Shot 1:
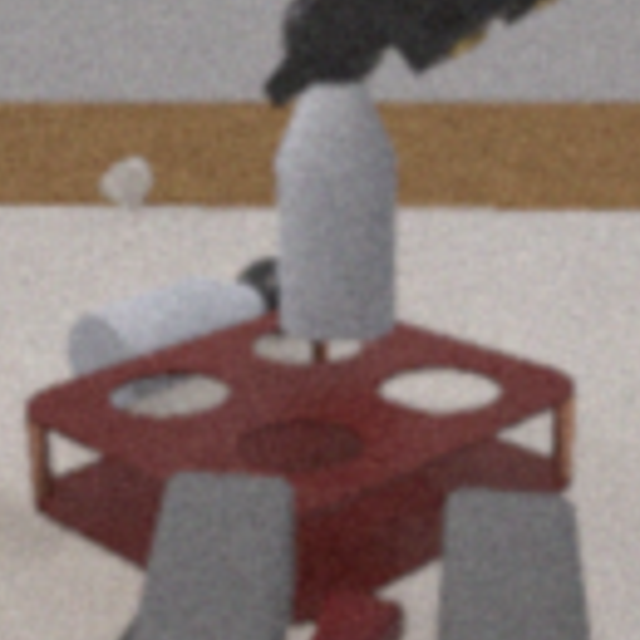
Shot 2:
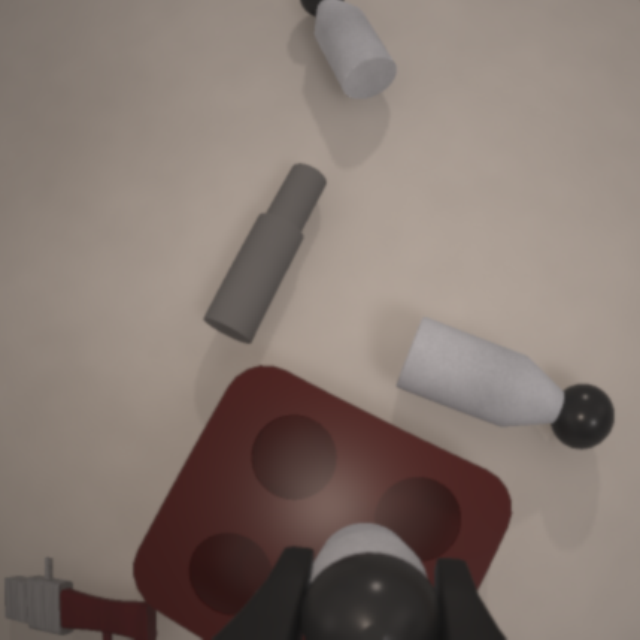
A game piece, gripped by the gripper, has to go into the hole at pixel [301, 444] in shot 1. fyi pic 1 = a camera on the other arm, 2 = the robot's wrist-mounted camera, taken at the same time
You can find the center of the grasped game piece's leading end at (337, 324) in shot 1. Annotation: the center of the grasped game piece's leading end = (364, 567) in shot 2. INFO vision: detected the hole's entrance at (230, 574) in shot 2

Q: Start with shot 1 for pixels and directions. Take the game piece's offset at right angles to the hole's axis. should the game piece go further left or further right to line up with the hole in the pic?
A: further left

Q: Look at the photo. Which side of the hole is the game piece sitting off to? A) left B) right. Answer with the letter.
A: B

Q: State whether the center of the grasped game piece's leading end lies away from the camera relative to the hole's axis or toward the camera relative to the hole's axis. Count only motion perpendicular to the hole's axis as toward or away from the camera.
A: Away

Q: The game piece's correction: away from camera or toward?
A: Toward the camera.
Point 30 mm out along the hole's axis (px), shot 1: (296, 299)
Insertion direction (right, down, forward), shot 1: [0.02, 0.94, 0.34]
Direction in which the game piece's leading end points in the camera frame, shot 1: [0.01, 0.94, 0.33]
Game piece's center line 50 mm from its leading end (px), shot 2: (369, 603)
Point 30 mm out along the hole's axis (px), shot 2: (202, 589)
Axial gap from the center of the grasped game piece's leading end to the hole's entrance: 11.1 mm
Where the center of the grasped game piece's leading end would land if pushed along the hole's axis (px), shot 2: (364, 562)
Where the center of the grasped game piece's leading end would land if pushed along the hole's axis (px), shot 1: (338, 371)
